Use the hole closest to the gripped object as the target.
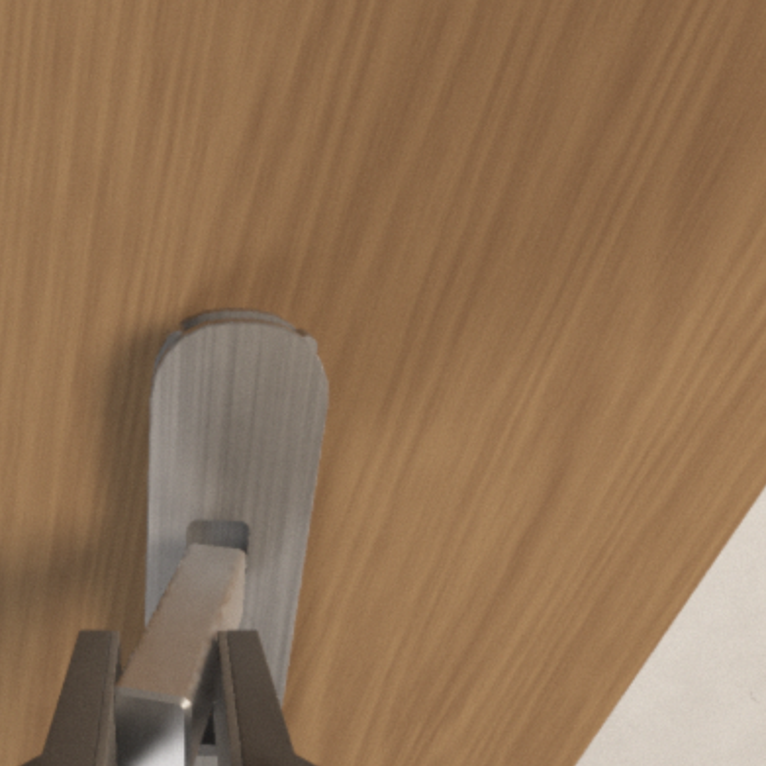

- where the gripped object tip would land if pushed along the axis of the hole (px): [213, 562]
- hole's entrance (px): [216, 557]

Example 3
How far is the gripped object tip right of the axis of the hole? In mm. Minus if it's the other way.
-0.7
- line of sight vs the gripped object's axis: 31°

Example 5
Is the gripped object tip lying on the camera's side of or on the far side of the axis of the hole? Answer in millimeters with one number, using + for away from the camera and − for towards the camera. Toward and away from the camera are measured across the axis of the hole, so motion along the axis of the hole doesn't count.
1.1

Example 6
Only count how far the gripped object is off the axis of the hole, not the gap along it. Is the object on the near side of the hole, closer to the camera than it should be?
No

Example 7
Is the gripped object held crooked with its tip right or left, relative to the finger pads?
right

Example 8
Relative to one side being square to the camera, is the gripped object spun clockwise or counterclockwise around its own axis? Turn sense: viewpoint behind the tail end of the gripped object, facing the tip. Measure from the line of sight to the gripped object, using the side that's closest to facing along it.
counterclockwise

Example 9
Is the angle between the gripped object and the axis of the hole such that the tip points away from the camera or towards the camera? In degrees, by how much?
away, 2°

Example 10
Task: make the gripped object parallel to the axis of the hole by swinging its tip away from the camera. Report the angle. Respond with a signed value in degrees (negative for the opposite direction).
-2
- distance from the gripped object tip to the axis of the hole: 1.3 mm
